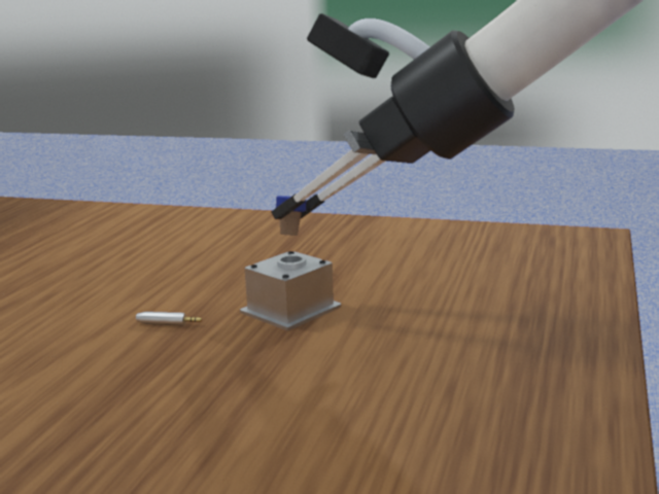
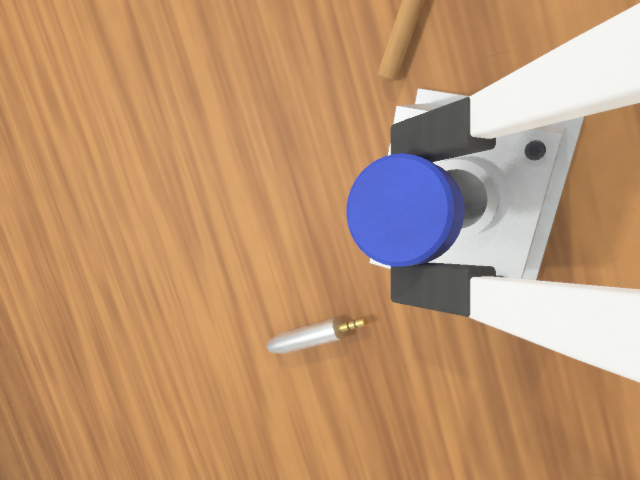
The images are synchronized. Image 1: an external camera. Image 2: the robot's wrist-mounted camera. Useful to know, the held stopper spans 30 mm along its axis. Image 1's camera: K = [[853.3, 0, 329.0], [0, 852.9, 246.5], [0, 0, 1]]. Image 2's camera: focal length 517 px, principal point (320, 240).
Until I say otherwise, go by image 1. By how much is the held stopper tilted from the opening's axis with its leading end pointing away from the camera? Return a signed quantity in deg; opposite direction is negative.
-13
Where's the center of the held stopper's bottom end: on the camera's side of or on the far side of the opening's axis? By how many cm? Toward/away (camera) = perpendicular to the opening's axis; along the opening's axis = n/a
0.0 cm
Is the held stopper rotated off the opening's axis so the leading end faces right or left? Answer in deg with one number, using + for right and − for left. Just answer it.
-7
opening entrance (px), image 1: (291, 259)
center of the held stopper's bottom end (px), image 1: (288, 234)
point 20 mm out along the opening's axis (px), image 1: (290, 235)
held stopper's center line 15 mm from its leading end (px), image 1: (290, 215)
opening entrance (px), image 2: (456, 199)
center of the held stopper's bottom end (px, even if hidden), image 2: (435, 215)
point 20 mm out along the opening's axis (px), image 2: (439, 213)
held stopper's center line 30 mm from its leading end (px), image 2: (396, 210)
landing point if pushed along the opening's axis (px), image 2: (453, 200)
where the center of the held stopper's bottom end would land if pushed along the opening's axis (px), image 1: (290, 259)
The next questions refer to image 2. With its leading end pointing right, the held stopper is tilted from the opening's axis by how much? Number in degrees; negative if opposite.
3
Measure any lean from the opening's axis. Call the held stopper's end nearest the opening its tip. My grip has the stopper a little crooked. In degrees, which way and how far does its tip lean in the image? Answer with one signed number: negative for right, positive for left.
-3°
